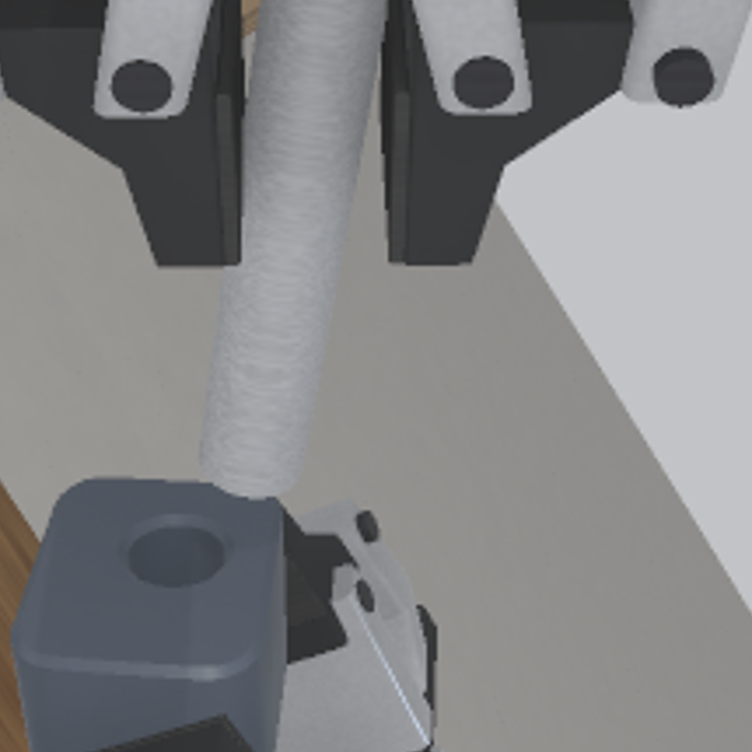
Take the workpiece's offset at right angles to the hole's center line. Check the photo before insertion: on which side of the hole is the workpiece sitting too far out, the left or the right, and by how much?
The right, 8.5 mm

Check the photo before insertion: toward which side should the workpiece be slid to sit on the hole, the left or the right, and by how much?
The left, 8.5 mm

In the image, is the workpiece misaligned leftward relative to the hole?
No

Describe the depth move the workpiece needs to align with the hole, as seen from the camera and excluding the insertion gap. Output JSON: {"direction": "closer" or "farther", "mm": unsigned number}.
{"direction": "farther", "mm": 9.1}

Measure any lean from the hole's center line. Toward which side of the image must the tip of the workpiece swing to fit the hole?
Right

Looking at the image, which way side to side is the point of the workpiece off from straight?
Left

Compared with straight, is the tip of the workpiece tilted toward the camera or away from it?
The tip is tilted 7° away from the camera.

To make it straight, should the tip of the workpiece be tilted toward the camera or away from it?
The tip should be tilted 7° toward the camera.
